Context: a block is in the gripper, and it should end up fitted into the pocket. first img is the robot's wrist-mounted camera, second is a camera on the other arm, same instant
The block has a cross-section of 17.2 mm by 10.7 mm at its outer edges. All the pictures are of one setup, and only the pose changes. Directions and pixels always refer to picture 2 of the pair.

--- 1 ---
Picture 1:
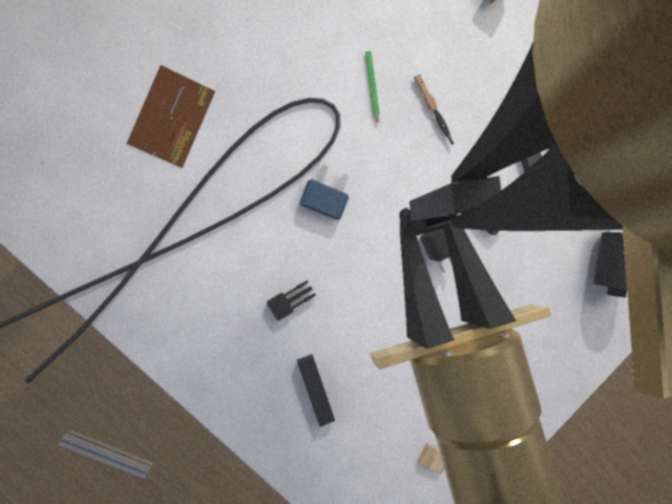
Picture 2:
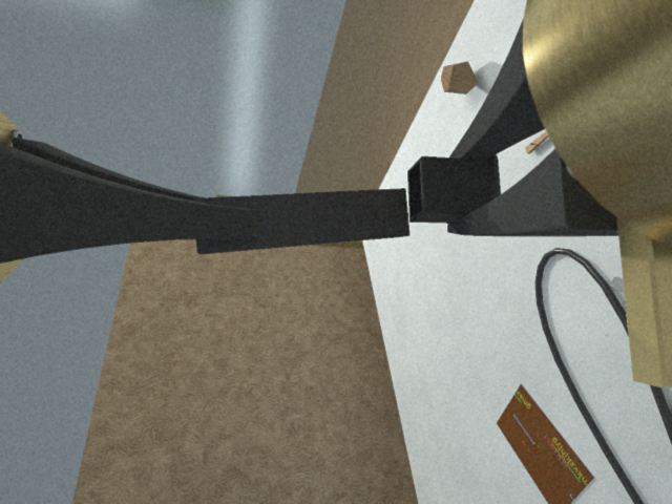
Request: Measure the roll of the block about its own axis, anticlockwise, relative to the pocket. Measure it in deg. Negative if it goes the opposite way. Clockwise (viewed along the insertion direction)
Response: -8

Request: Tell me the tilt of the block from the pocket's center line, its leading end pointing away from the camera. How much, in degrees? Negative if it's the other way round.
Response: 6

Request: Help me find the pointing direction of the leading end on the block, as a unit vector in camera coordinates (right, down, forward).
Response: [0.96, -0.09, 0.26]

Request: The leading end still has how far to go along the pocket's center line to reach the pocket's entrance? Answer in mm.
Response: 4 mm

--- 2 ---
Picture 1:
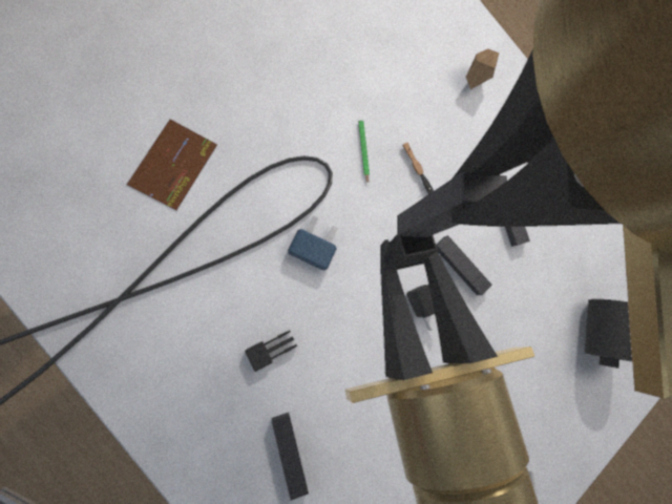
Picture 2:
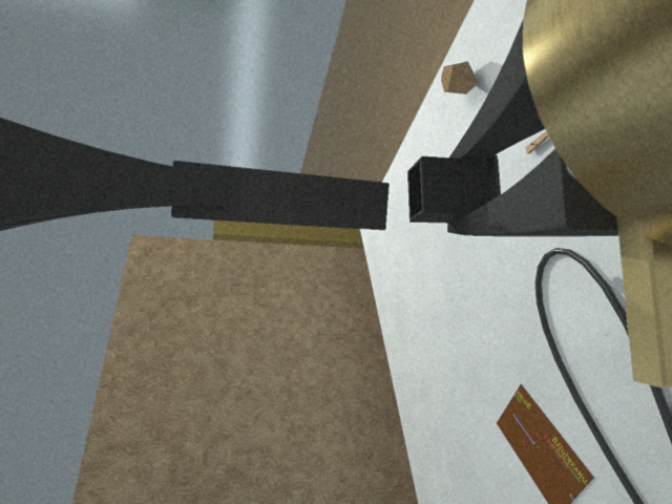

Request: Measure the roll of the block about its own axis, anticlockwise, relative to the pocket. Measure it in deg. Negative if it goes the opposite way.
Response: -14

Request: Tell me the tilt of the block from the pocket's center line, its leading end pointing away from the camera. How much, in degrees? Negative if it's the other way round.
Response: 8

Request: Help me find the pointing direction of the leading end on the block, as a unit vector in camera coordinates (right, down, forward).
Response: [0.95, 0.04, 0.32]

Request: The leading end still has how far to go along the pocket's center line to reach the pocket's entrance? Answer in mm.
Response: 11 mm

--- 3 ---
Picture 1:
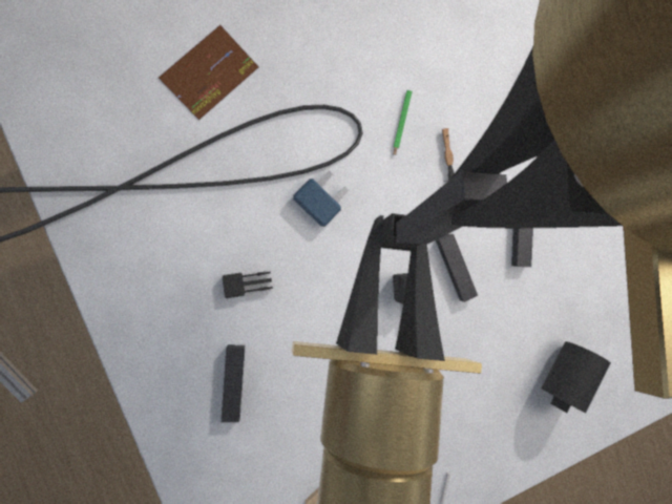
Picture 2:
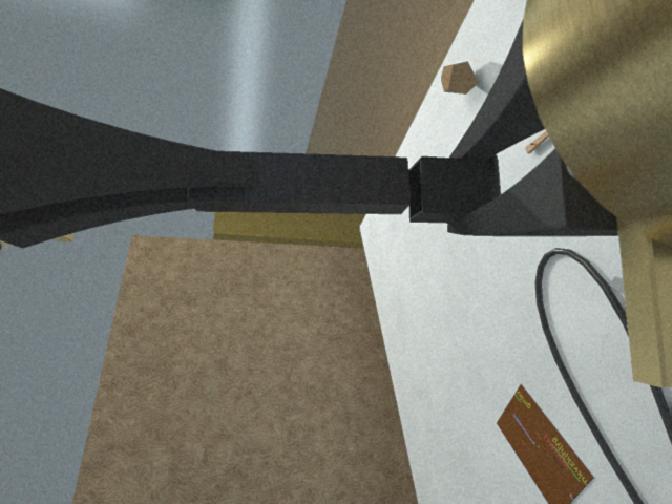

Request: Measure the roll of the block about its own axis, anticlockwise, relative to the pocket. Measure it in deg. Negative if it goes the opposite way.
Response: 4

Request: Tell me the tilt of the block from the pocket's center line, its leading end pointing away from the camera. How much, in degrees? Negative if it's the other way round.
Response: -3

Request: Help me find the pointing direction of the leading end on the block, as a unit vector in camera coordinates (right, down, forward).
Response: [0.99, 0.00, 0.11]

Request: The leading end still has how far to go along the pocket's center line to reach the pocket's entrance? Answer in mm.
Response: 5 mm

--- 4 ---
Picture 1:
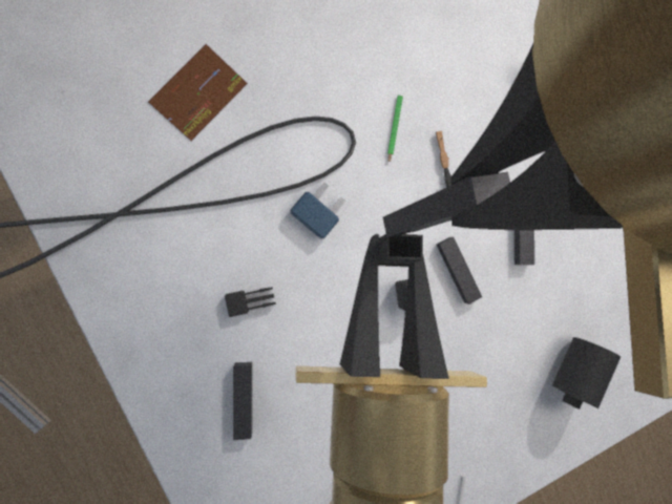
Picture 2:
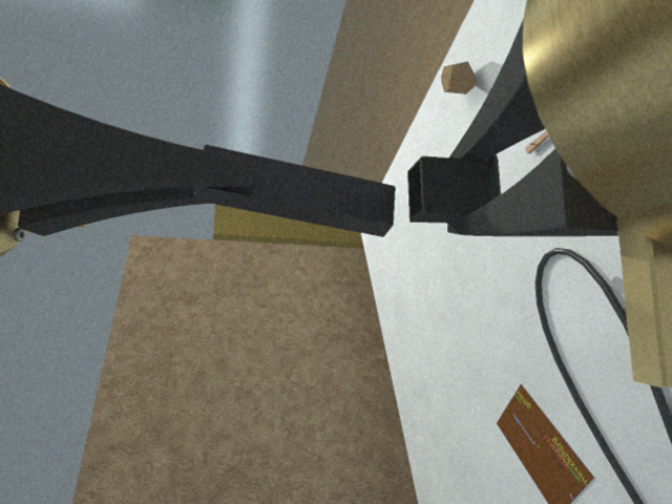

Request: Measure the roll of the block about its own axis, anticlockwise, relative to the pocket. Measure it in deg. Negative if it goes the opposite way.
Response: 14

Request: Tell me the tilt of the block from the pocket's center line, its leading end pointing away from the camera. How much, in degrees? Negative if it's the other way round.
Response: -3

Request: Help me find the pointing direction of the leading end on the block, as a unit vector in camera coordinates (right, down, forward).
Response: [0.97, 0.18, 0.15]

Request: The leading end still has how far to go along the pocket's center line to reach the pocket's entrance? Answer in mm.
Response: 6 mm

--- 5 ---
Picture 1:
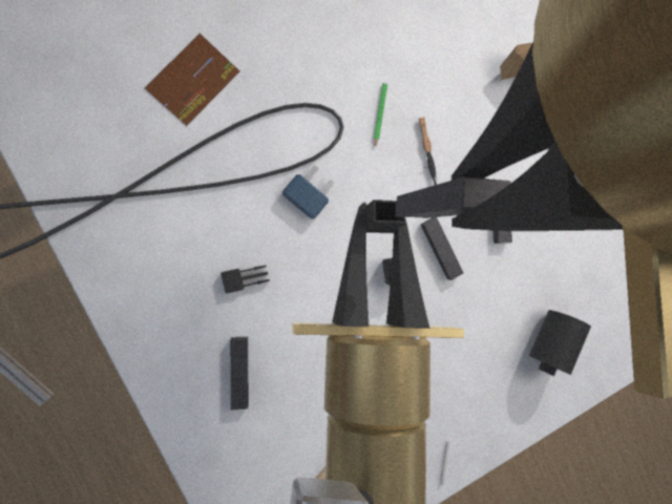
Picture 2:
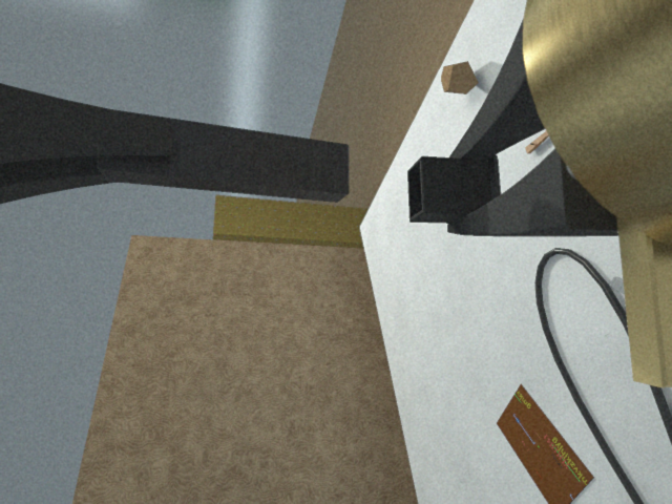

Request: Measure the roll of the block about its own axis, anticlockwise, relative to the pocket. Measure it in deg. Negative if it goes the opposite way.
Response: -1

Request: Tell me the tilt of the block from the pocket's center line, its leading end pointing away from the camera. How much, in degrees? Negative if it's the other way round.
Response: 9

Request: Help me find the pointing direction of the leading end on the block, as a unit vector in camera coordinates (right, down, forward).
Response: [0.94, 0.04, 0.33]

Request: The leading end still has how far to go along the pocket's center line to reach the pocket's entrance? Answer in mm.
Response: 27 mm
